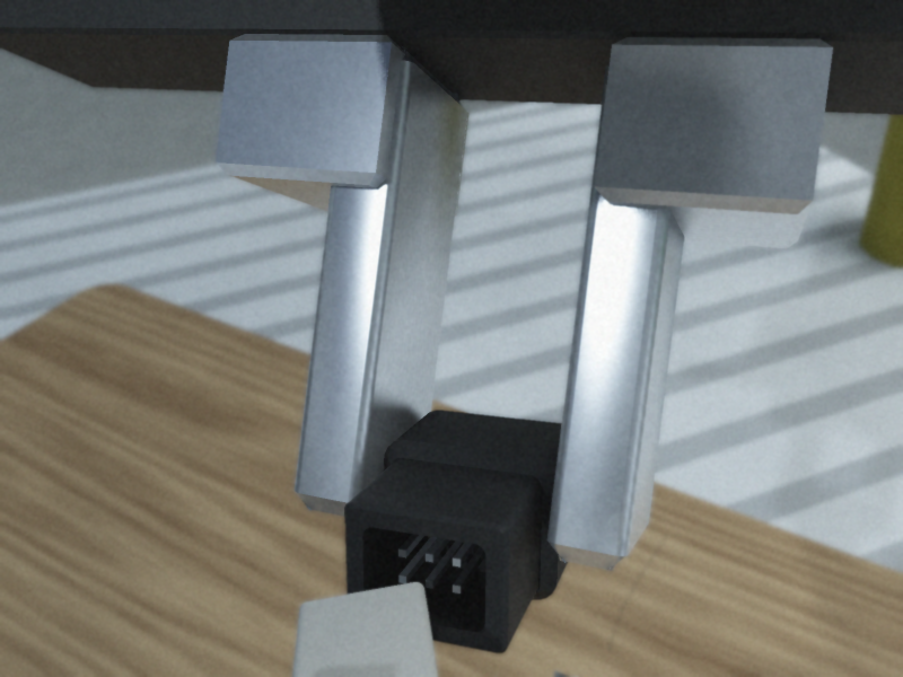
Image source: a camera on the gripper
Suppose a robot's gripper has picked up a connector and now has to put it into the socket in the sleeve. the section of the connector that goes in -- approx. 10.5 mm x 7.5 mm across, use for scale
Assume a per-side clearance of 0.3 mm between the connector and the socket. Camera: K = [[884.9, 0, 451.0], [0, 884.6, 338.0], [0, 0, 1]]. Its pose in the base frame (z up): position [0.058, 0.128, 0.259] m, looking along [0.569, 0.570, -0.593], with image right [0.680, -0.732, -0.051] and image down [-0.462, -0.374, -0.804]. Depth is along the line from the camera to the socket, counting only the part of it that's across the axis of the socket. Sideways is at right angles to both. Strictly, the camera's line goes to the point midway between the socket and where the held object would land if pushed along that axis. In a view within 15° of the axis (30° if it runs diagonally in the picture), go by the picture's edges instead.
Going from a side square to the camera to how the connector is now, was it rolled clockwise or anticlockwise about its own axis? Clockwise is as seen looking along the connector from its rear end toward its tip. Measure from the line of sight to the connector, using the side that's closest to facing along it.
Anticlockwise

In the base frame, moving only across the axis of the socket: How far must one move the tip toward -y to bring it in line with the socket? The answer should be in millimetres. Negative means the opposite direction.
2.7

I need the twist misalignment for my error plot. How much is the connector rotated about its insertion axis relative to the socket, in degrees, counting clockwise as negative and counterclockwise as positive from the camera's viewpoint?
8°

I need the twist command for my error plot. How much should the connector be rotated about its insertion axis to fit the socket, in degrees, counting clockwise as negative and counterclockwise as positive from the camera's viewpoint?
-8°

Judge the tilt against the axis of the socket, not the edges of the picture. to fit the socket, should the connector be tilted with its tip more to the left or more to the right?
right

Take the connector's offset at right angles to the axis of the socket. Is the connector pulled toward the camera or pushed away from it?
pushed

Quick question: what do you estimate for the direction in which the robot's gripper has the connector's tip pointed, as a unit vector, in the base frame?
[0.59, 0.72, -0.36]

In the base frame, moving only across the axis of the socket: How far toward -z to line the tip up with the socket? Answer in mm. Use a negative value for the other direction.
-4.1

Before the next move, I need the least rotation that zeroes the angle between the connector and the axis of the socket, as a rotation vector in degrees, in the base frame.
[-9, -5, -23]
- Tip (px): (367, 629)
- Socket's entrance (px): (422, 579)
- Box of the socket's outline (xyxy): [362, 525, 486, 634]
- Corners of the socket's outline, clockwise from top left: (362, 525), (486, 545), (485, 634), (364, 610)
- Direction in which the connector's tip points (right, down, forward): [-0.11, -0.25, 0.96]
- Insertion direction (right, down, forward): [0.33, -0.22, 0.92]
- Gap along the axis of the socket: 2.5 mm
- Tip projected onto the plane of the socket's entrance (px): (379, 614)
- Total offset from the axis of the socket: 5.8 mm
